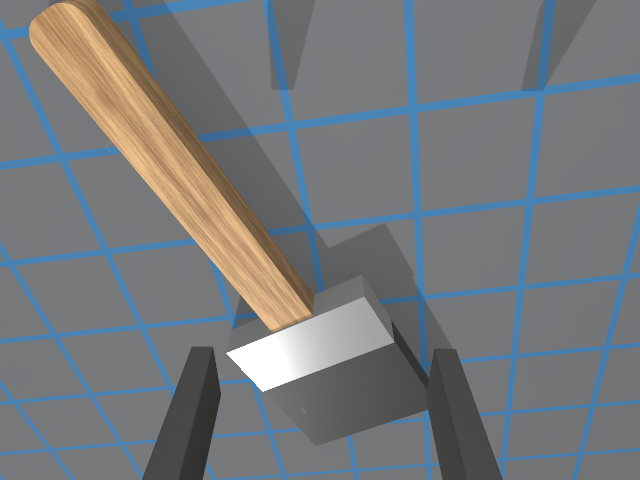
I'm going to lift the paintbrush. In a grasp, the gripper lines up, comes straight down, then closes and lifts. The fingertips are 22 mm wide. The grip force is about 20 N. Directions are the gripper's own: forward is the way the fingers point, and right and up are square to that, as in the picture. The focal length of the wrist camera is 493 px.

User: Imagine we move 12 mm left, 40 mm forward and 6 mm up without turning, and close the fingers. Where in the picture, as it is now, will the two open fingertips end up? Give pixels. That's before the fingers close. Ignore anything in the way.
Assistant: (204, 276) and (381, 277)

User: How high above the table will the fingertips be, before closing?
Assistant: 6 mm

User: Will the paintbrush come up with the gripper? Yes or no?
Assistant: Yes

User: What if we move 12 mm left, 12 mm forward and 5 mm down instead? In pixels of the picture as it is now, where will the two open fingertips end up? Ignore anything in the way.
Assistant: (191, 353) and (386, 355)

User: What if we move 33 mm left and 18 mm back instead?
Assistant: (86, 421) and (320, 423)

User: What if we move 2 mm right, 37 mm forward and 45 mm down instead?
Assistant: (250, 376) and (405, 377)

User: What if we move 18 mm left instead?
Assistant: (158, 371) and (370, 373)

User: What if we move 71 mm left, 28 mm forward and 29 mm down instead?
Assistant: (58, 365) and (225, 366)

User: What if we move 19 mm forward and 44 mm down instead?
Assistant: (239, 410) and (406, 412)

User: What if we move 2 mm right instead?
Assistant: (223, 372) and (435, 374)
